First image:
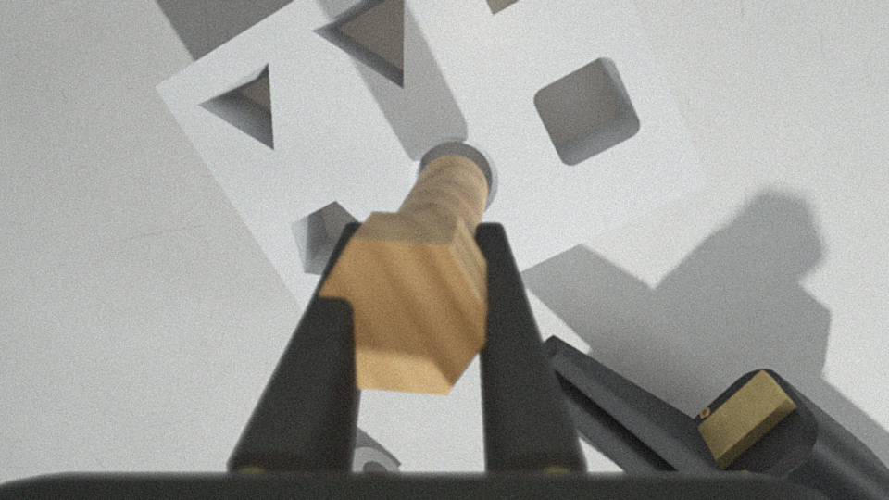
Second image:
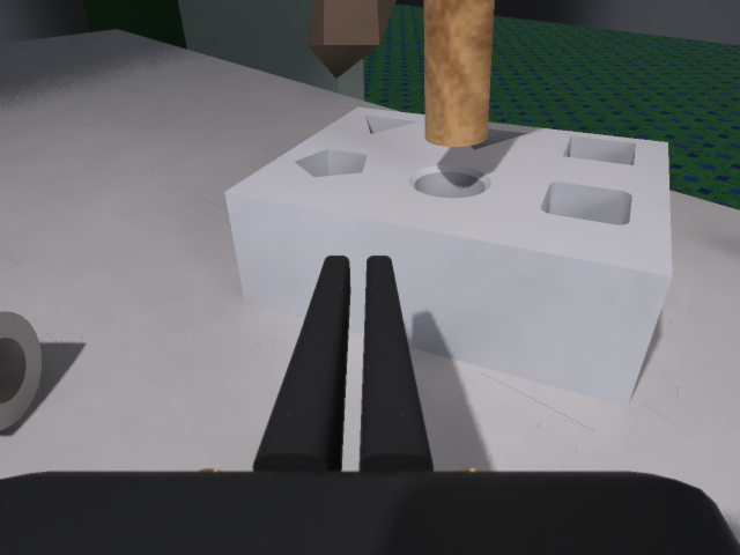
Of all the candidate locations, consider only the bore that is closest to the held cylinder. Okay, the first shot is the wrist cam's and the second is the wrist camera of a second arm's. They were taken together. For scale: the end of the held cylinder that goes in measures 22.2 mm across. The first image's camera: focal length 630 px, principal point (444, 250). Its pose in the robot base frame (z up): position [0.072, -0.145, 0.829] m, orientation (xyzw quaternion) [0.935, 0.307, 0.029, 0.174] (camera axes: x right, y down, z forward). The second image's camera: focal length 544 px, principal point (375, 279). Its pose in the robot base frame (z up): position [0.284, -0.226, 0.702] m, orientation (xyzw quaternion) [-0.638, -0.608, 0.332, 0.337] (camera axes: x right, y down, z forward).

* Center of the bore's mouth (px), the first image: (453, 181)
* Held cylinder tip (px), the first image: (452, 189)
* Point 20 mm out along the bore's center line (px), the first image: (451, 196)
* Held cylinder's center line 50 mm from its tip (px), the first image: (431, 243)
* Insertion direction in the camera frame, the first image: [0.05, -0.34, 0.94]
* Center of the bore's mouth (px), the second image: (449, 180)
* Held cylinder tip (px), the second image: (455, 137)
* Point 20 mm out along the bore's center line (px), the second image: (453, 127)
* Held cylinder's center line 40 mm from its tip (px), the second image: (458, 13)
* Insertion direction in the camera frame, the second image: [0.01, 0.83, 0.55]
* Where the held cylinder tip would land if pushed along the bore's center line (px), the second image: (452, 179)
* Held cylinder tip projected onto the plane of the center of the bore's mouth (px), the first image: (454, 177)
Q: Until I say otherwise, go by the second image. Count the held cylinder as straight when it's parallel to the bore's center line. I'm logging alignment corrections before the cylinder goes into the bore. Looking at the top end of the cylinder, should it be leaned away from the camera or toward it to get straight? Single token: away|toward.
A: toward
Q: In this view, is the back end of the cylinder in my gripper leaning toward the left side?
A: Yes
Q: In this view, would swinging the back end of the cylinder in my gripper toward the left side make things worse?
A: Yes
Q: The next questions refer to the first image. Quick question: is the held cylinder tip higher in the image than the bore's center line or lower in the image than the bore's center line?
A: Higher
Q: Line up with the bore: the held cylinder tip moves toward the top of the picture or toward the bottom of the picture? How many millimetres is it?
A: Down, 1.4 mm
